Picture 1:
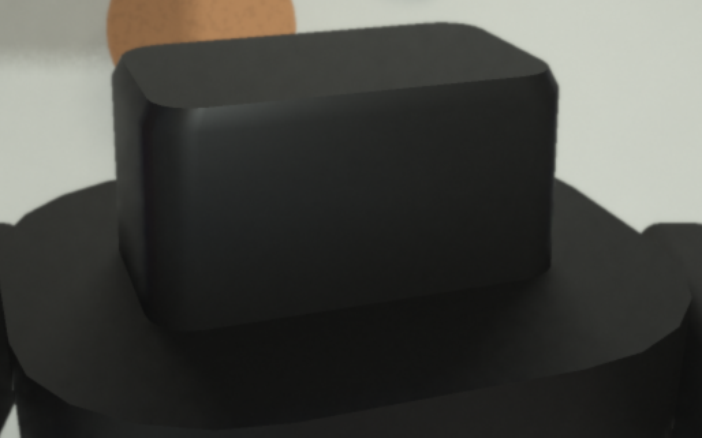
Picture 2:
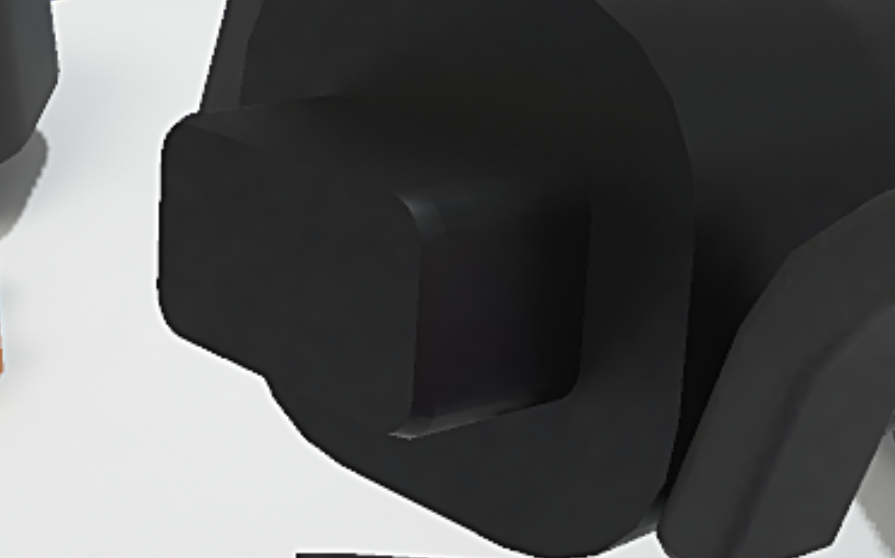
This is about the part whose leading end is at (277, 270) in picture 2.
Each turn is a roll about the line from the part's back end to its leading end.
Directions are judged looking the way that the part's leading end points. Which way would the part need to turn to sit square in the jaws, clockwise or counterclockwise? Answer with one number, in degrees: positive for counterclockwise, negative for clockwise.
19
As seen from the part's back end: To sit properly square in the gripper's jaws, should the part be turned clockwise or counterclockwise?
counterclockwise
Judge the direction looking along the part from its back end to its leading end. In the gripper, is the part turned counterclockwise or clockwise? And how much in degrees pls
clockwise, 19°
